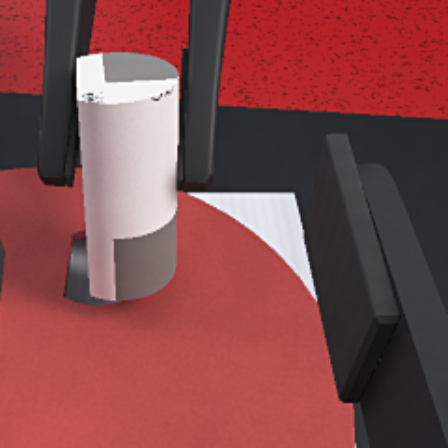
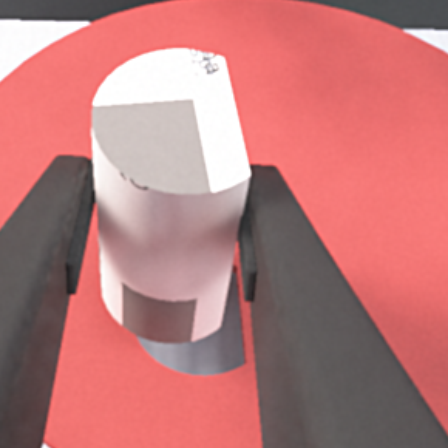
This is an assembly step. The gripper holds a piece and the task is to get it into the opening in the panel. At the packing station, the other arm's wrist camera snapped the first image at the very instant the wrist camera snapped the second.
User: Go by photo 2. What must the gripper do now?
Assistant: Swing the piece's tail end 7° further from the camera, pivoting on its tip. Twist it 7° clockwise, as seen from its tail end. Move the piece 6.3 mm to the right and 3.9 mm nearer to the camera. Then guide it straight in.
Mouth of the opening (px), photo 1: (98, 264)
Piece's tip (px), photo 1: (120, 263)
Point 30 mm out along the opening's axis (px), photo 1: (91, 169)
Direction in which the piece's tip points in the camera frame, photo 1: [0.05, 0.86, 0.50]
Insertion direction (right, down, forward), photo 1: [0.06, 0.80, 0.60]
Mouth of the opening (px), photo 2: (201, 313)
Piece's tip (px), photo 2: (171, 279)
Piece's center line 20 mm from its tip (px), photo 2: (176, 223)
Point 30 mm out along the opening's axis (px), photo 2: (212, 213)
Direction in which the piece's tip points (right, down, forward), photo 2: [-0.08, 0.57, 0.82]
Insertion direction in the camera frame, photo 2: [-0.07, 0.66, 0.75]
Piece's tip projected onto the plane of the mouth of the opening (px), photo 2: (170, 293)
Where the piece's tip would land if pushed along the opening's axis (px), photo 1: (121, 277)
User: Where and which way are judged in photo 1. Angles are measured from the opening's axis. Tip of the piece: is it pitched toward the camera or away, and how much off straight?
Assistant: Toward, 7°
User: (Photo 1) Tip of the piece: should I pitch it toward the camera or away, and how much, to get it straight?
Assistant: Away, 7°
